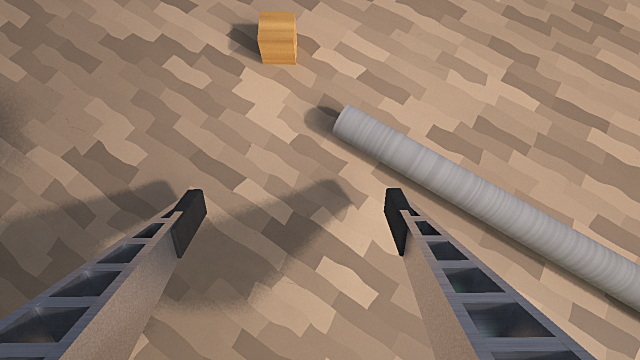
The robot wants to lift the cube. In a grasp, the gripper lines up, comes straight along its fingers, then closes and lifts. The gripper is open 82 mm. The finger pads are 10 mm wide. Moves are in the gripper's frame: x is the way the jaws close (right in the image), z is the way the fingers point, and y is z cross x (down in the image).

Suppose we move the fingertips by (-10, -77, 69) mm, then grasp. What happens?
The fingers miss it, and close on air.

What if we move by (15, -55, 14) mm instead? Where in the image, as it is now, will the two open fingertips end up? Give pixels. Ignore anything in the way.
(229, 69) and (425, 69)

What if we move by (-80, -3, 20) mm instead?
(59, 176) and (221, 175)
